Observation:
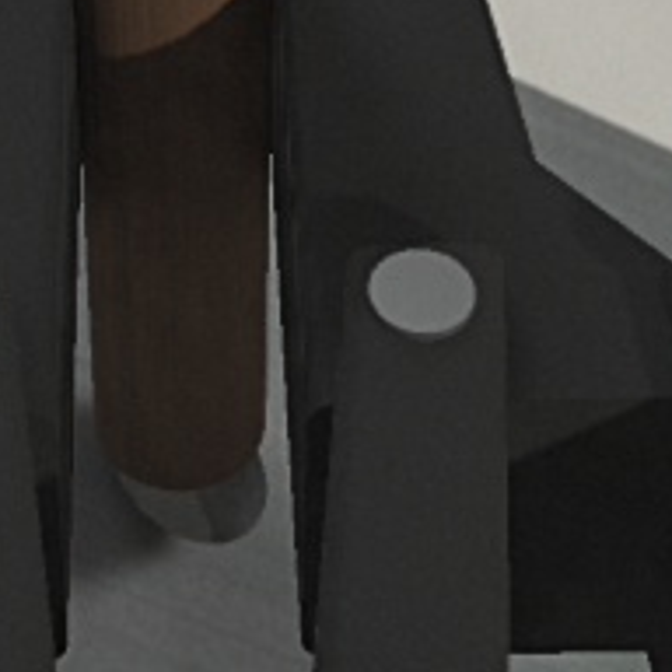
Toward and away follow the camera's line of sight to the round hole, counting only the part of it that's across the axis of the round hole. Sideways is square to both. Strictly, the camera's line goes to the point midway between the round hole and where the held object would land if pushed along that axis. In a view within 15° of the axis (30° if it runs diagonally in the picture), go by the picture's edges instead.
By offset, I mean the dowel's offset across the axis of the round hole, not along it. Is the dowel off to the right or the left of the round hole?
It's off to the left.
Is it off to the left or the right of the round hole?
left
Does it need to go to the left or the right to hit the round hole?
right
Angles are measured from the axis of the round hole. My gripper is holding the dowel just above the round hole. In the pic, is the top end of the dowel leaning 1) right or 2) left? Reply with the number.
2
